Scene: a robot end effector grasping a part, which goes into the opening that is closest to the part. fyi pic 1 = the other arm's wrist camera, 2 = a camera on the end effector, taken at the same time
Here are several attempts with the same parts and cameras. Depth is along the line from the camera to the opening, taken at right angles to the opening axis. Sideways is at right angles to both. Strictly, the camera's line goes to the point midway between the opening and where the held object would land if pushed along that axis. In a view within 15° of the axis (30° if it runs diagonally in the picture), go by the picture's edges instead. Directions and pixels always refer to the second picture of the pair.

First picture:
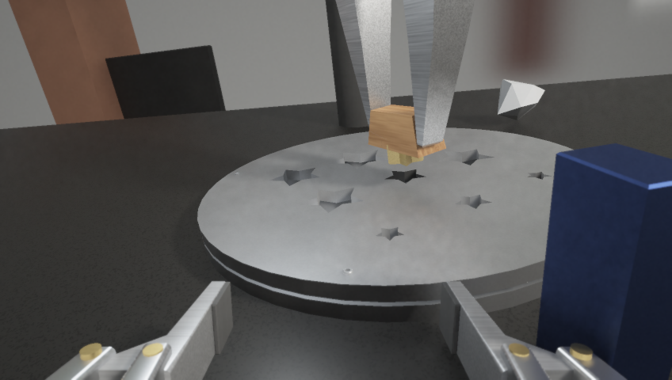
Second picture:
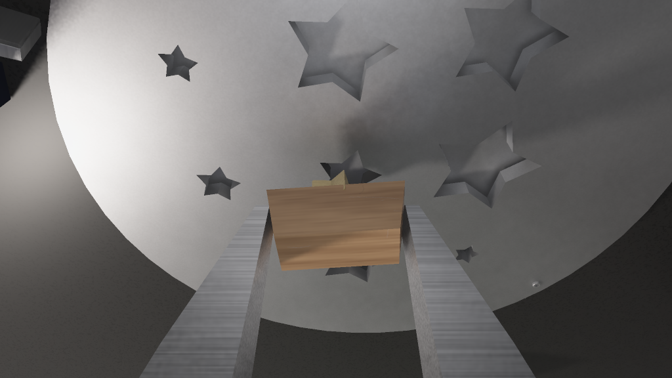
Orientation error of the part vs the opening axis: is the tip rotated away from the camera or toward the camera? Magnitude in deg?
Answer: away, 2.5 deg
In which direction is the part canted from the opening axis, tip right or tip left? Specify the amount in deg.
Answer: left, 1.1 deg
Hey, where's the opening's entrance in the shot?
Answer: [348, 177]
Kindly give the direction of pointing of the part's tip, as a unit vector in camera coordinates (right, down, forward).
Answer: [-0.02, -0.61, 0.79]

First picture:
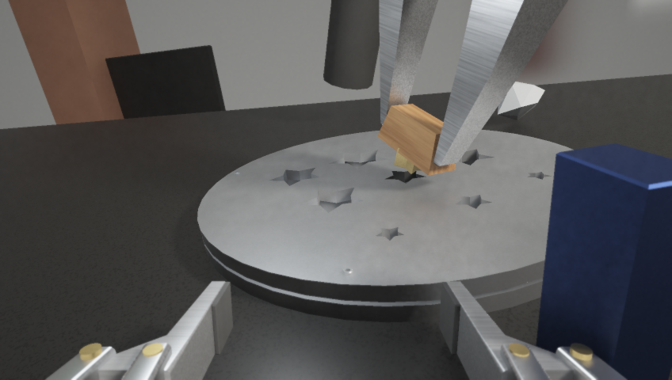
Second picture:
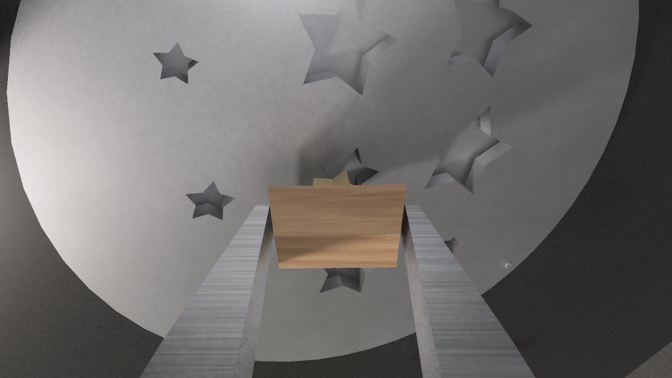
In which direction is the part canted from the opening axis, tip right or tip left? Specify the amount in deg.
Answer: right, 17.8 deg
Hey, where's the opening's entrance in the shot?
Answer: [347, 177]
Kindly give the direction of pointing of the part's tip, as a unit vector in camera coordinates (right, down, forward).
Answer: [0.00, -0.64, 0.77]

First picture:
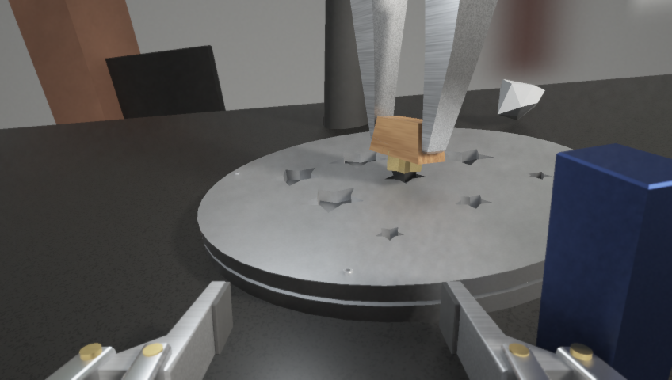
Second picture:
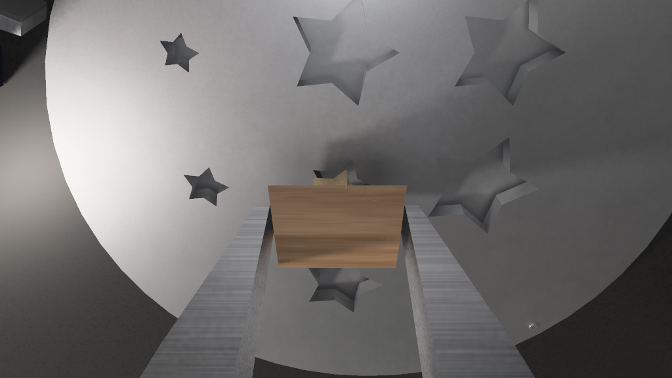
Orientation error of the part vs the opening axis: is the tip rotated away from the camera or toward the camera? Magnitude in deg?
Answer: toward, 9.0 deg
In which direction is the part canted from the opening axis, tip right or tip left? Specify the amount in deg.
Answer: left, 1.3 deg
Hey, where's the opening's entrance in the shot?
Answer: [341, 187]
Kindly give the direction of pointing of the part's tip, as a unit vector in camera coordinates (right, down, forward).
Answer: [0.00, -0.64, 0.77]

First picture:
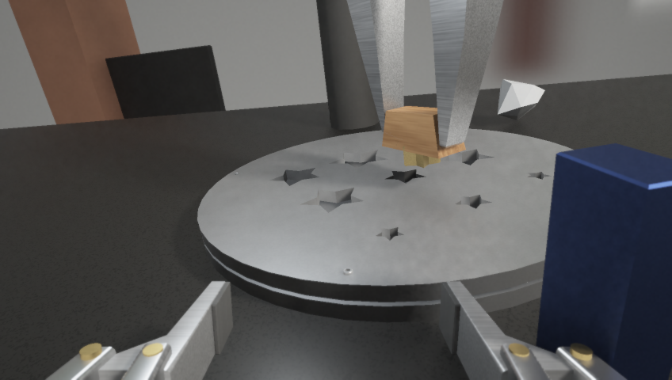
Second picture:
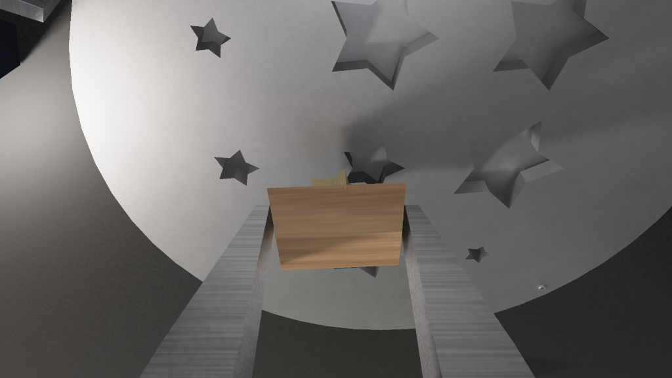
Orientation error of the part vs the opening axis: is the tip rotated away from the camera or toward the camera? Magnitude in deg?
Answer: away, 0.2 deg
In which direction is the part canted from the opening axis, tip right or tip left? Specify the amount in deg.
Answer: left, 2.0 deg
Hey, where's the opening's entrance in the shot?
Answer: [371, 168]
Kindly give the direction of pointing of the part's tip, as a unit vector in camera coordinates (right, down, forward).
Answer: [-0.04, -0.64, 0.77]
